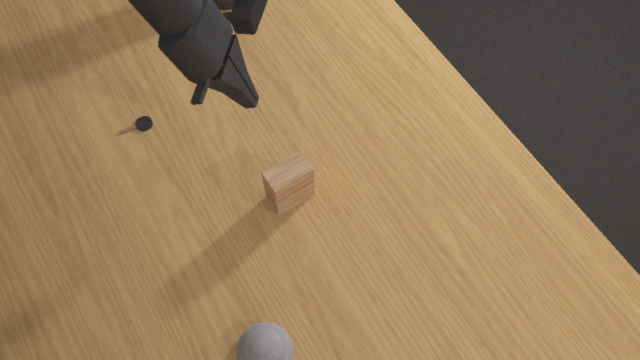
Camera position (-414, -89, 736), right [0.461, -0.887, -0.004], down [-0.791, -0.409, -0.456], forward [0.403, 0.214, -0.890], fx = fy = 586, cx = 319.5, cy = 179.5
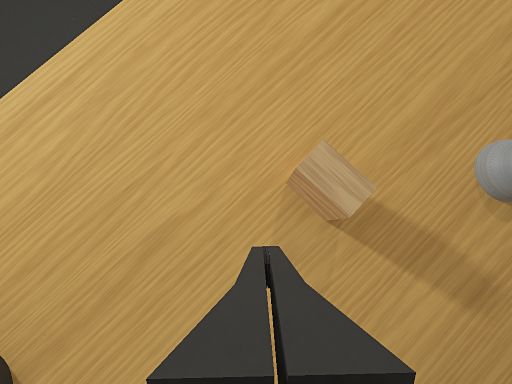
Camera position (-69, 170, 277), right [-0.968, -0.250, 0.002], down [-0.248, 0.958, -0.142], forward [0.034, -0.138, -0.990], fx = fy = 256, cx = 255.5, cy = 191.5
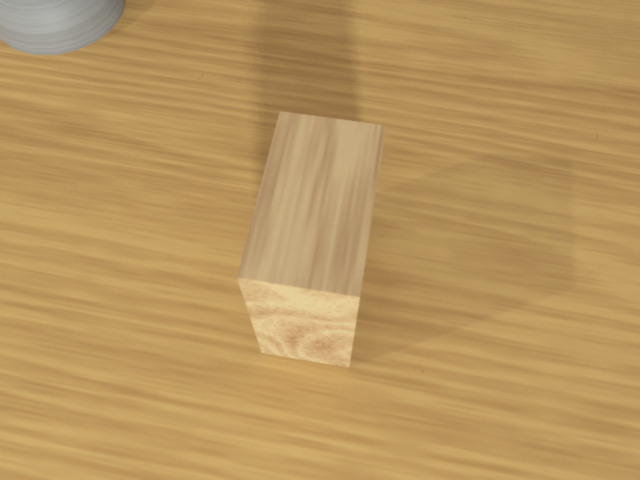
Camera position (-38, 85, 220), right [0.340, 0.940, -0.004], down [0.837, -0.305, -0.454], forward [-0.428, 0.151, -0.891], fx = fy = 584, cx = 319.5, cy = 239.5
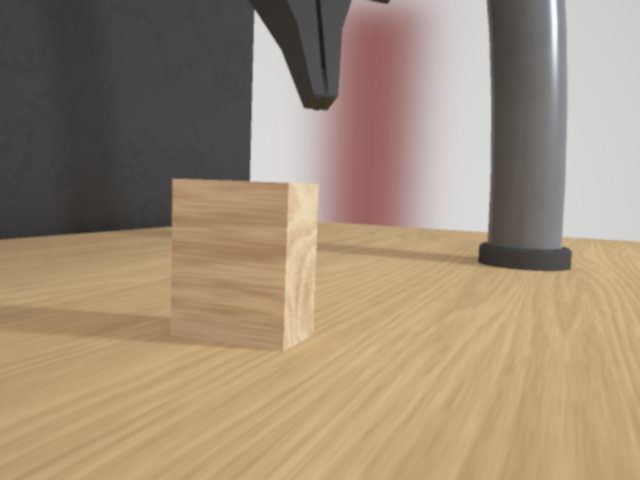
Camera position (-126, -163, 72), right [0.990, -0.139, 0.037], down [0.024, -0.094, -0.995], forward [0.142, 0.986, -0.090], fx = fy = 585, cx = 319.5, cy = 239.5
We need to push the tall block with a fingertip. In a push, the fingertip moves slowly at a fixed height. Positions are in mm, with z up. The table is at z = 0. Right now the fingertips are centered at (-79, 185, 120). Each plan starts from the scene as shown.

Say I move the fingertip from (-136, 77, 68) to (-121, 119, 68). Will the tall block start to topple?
Yes.

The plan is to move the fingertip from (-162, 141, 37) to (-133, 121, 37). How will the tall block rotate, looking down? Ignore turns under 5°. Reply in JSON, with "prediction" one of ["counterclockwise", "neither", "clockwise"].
{"prediction": "neither"}

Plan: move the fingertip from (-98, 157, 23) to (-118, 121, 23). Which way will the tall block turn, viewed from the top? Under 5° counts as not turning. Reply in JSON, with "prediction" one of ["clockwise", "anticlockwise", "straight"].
{"prediction": "straight"}

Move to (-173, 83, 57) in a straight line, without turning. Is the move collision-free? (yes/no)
no

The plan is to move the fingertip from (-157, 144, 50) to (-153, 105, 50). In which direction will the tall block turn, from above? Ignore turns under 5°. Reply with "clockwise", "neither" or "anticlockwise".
anticlockwise

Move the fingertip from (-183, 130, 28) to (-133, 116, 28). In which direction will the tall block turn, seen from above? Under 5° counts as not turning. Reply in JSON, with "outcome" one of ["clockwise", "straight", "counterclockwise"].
{"outcome": "straight"}
